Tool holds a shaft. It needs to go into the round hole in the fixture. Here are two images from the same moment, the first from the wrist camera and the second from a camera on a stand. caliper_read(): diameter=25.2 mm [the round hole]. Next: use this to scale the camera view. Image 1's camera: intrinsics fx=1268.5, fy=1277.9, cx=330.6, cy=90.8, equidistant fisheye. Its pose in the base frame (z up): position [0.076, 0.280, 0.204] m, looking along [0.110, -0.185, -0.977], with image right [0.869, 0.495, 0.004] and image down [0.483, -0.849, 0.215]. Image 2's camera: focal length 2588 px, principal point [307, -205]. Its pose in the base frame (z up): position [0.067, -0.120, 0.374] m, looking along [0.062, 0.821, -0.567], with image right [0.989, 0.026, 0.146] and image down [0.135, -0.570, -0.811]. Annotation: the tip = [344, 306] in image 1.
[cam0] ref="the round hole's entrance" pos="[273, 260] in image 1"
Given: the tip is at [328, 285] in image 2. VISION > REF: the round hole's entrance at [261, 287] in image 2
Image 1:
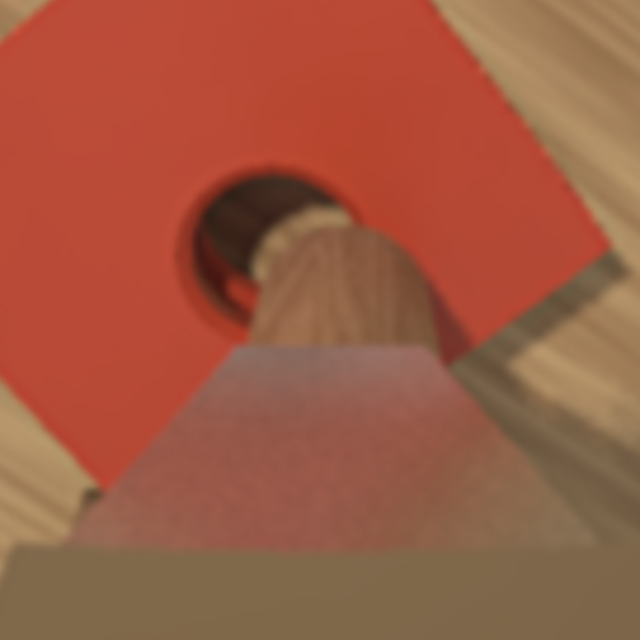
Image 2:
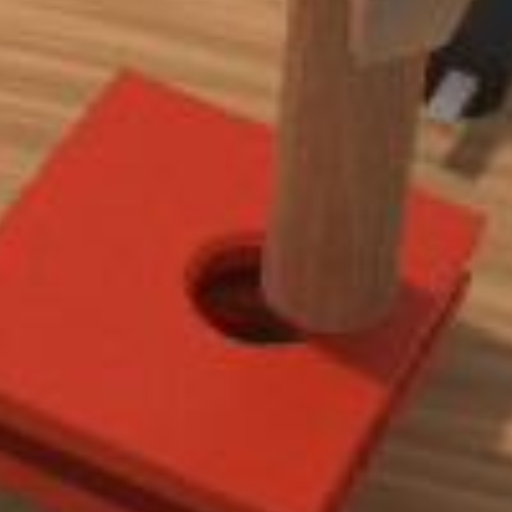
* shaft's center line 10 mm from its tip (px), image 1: [343, 328]
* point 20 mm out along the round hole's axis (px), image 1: [267, 311]
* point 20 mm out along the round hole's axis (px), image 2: [276, 209]
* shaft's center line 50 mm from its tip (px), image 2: [353, 69]
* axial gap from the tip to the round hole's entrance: 2.8 mm
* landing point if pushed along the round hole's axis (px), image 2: [326, 296]
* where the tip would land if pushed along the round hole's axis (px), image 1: [343, 299]

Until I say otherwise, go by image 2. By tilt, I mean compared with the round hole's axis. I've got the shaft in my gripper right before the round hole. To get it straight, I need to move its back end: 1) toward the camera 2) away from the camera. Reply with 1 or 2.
1

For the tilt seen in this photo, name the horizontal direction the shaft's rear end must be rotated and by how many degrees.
Right, 4°

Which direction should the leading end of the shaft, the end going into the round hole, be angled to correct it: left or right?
left

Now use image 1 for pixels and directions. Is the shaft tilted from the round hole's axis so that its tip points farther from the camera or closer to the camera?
farther
